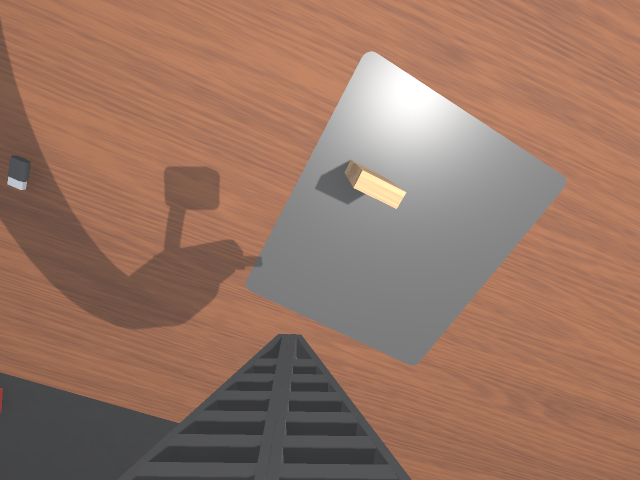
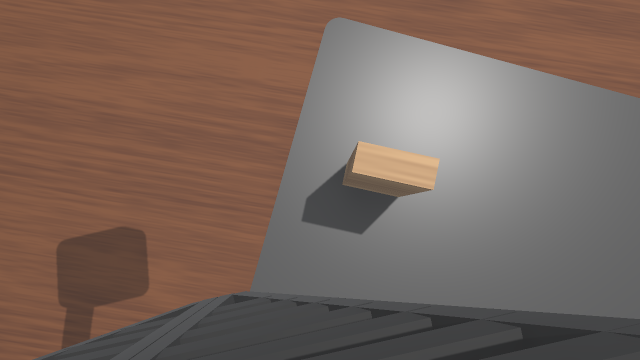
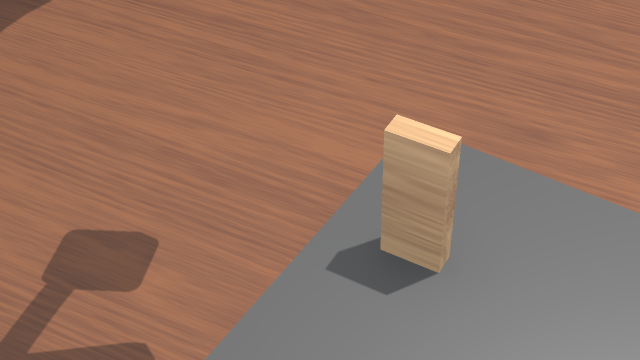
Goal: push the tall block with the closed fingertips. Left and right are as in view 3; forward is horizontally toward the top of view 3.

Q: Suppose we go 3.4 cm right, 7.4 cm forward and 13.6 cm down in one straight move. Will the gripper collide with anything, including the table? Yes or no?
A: No
